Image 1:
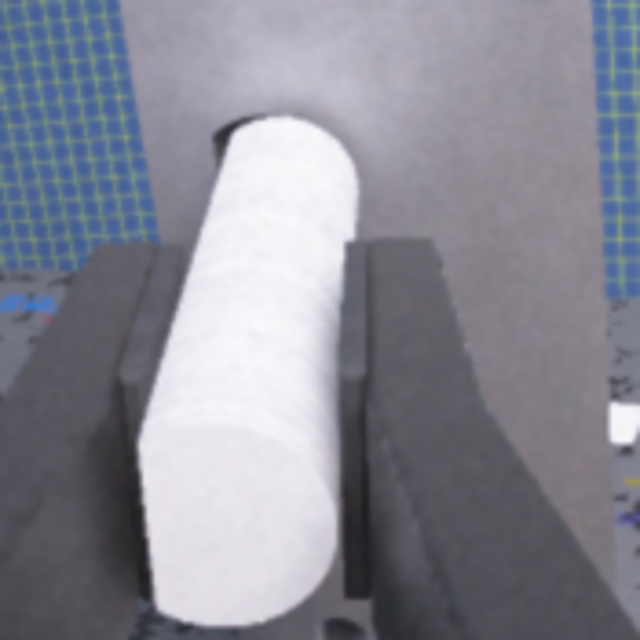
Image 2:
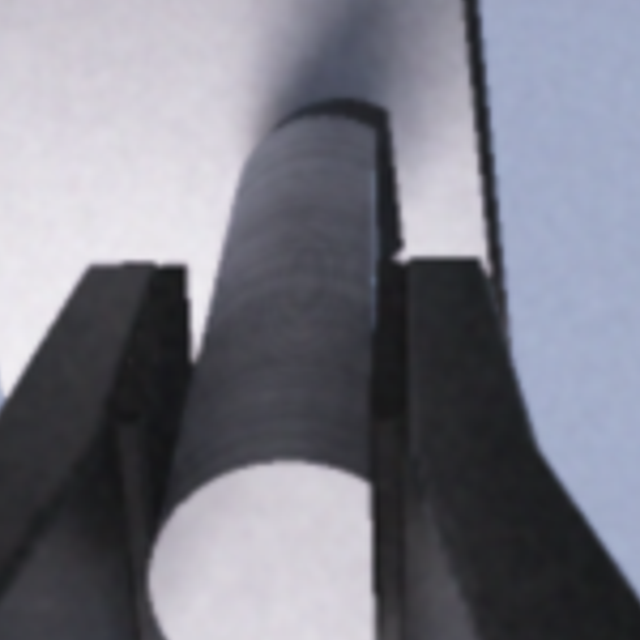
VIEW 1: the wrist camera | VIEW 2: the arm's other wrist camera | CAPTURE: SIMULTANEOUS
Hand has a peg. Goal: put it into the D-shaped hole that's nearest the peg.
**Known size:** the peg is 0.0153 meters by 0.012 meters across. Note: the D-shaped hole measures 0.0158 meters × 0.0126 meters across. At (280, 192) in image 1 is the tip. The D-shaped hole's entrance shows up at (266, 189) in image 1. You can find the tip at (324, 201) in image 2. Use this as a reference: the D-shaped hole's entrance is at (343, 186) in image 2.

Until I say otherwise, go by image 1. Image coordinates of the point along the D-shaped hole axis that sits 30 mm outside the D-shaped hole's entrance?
(241, 313)

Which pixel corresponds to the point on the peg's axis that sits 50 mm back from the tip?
(231, 441)

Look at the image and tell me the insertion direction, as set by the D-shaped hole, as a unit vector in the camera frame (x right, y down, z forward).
[-0.05, -0.53, 0.85]

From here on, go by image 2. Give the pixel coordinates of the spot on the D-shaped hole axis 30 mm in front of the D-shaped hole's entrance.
(331, 327)

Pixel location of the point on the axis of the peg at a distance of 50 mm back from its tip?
(298, 488)

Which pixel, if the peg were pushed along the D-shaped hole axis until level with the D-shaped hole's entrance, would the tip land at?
(325, 192)

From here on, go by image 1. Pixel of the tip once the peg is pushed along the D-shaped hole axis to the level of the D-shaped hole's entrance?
(281, 184)

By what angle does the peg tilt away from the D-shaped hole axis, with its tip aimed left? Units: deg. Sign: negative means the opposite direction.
0

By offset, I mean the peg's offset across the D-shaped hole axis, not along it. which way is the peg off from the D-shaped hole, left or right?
right

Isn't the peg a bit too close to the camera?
Yes

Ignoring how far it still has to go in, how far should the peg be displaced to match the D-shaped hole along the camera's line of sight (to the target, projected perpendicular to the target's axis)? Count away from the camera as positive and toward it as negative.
+0.9 mm

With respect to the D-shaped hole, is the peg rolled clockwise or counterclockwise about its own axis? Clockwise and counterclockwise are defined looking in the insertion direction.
clockwise

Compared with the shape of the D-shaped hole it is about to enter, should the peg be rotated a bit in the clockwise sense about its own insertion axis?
No
